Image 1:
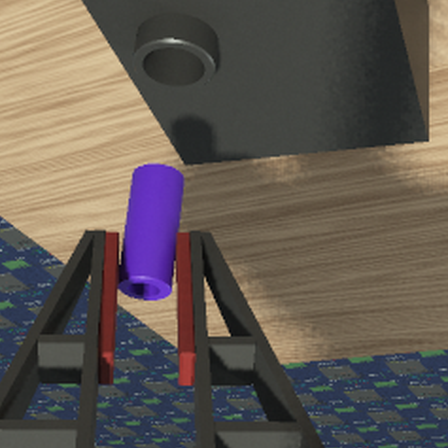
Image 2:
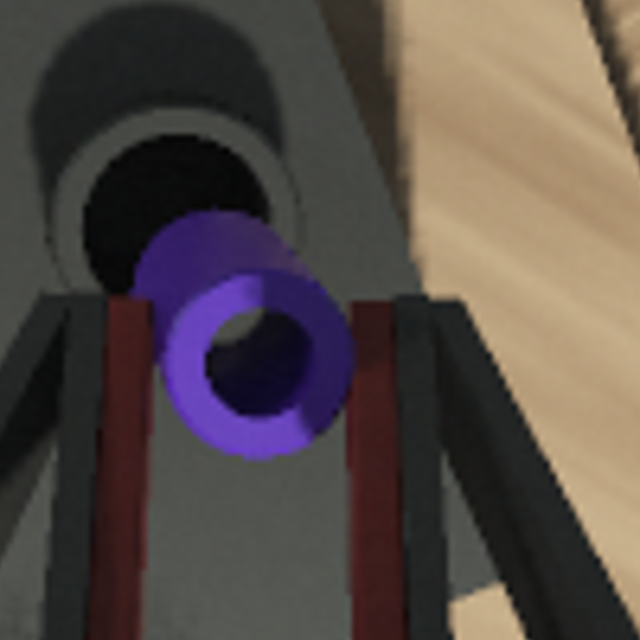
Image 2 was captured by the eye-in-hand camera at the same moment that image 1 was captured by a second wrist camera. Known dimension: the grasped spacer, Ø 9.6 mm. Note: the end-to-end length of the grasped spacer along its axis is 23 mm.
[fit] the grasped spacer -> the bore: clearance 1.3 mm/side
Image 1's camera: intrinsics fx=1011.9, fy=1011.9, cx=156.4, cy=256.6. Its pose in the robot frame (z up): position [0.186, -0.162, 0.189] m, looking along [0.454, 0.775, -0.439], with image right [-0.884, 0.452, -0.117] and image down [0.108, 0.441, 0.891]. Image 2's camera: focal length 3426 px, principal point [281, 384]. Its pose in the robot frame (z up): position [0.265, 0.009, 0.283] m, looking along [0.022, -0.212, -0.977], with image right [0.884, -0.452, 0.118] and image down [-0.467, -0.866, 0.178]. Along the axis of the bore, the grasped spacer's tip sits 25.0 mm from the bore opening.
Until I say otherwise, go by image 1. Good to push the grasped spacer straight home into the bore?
Yes. It's lined up and straight, so guide it straight in.
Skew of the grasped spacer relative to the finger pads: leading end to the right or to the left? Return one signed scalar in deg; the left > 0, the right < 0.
-6
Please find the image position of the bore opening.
[173, 67]
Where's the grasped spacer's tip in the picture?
[158, 177]
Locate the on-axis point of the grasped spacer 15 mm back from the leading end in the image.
[149, 250]
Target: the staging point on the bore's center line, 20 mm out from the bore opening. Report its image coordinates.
[161, 155]
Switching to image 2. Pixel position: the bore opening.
[177, 229]
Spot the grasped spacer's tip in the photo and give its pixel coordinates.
[217, 294]
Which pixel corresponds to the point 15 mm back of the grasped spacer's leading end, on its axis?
[245, 338]
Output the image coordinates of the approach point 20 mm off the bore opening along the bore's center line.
[208, 275]
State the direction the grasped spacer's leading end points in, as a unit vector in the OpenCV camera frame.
[-0.11, -0.18, 0.98]
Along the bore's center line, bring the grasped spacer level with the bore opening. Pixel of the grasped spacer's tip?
[178, 234]
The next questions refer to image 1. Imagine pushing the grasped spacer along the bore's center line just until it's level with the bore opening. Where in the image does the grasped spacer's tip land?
[173, 66]
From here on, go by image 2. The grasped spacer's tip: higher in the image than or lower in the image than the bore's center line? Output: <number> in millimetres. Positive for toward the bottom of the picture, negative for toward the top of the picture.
0.3
